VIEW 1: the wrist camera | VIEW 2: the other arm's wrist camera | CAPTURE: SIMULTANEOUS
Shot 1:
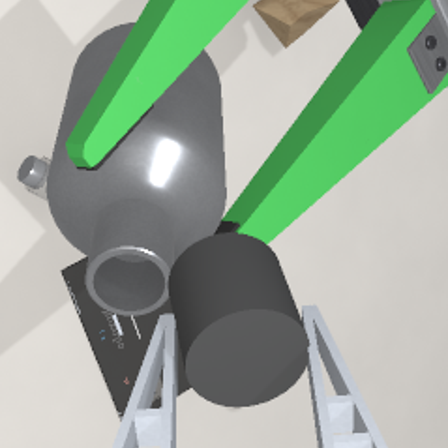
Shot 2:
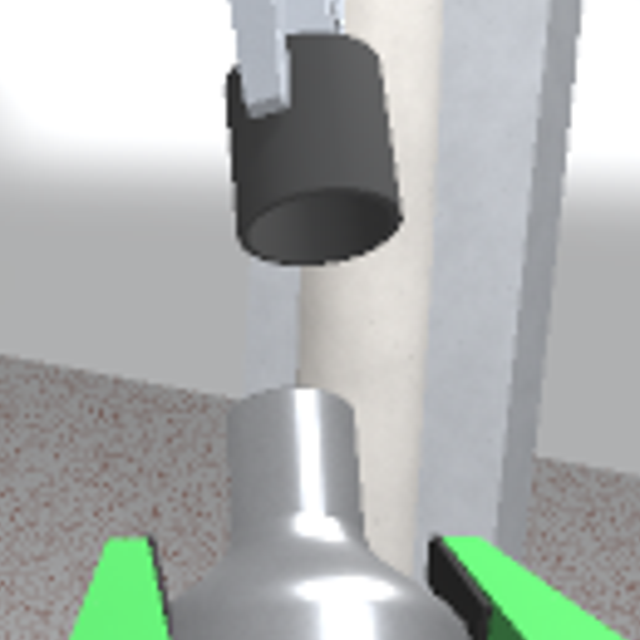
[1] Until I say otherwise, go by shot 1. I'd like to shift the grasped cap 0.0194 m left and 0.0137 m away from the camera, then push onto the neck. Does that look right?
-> No. Tilt the grasped cap's rear end 8° left, pivoting on its leading end. Then make that move, and slide it straight on.
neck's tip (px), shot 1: [129, 283]
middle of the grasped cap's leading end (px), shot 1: [224, 279]
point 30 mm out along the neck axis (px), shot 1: [120, 377]
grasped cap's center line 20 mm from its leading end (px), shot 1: [244, 344]
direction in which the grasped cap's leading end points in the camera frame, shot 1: [-0.24, -0.57, 0.79]
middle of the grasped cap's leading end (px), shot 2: [319, 230]
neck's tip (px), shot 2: [289, 416]
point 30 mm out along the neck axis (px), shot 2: [279, 249]
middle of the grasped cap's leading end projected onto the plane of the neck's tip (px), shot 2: [327, 333]
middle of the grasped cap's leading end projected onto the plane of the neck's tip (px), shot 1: [222, 233]

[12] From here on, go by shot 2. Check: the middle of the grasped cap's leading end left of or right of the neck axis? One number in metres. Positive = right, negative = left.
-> +0.0059

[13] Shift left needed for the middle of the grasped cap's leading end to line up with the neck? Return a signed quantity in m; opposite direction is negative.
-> +0.0059
